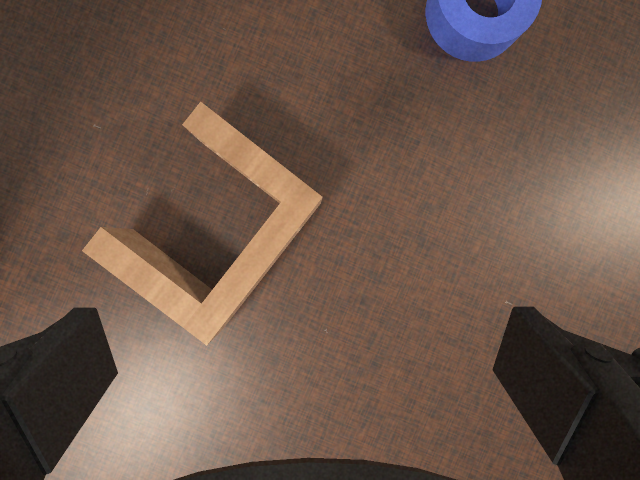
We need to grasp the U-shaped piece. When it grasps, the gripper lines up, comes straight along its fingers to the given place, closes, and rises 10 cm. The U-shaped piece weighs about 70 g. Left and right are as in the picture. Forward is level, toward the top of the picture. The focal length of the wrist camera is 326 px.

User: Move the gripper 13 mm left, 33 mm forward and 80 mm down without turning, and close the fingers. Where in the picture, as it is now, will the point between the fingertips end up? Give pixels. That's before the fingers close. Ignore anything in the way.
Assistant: (283, 227)

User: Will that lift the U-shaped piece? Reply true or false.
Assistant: false

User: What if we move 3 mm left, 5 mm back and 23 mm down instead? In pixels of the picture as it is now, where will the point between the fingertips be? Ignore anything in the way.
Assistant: (300, 335)

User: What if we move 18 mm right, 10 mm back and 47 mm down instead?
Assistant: (353, 329)

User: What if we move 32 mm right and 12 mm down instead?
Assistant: (415, 327)

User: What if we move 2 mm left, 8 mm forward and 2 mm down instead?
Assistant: (300, 308)

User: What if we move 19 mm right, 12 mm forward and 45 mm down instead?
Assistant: (355, 277)

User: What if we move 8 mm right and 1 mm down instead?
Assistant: (338, 339)

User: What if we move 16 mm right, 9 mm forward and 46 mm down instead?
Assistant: (348, 283)

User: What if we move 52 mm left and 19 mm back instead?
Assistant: (109, 414)
